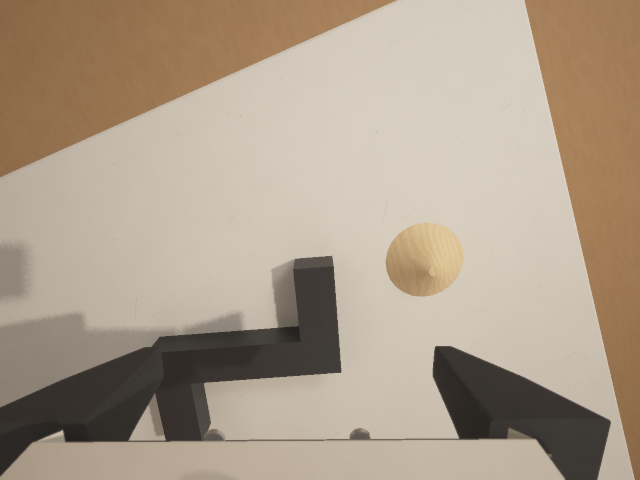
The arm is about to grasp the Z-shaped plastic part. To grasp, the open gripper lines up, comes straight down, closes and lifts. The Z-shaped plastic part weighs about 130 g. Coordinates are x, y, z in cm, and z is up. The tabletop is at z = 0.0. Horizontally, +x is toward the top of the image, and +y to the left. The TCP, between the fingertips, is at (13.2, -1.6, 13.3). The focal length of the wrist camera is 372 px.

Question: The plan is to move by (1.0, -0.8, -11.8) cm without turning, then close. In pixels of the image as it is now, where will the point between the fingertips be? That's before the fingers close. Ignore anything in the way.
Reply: (318, 246)

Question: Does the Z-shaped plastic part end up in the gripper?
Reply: No

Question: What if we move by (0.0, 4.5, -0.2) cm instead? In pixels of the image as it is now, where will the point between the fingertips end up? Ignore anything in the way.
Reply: (179, 358)

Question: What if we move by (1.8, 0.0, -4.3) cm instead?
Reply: (302, 274)

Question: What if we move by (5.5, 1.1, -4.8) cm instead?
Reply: (276, 194)

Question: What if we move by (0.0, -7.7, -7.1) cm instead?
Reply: (442, 287)

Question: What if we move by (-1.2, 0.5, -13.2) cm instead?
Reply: (300, 271)

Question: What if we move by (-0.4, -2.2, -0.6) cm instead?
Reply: (355, 360)

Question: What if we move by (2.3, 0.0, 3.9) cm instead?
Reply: (289, 370)

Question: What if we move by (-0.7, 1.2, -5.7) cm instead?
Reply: (280, 311)
